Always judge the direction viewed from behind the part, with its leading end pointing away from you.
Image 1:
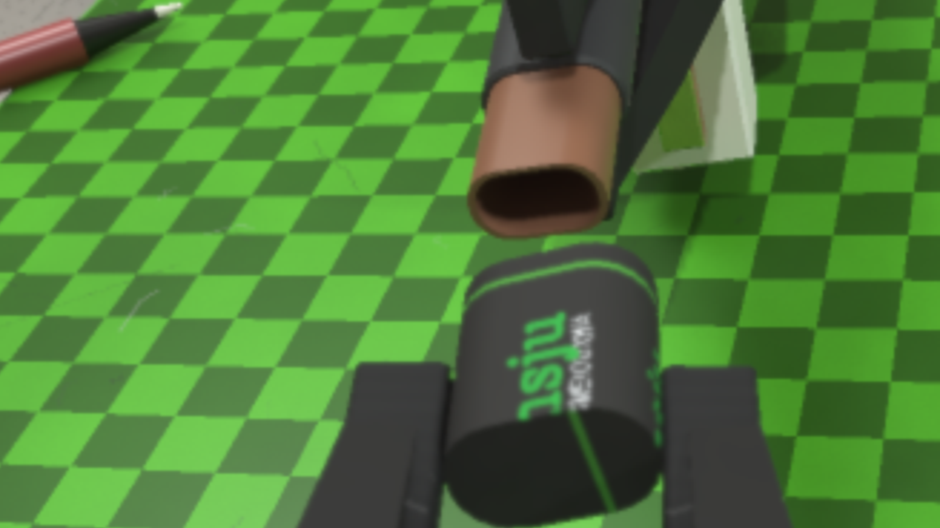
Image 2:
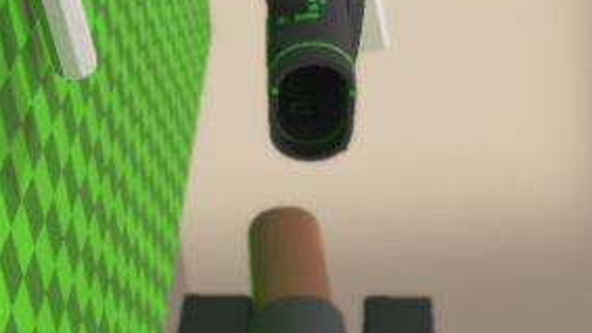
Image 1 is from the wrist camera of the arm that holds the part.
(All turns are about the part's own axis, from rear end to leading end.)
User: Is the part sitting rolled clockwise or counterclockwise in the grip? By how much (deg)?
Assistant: Counterclockwise, 16 deg

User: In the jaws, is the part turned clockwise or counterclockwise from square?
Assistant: Counterclockwise
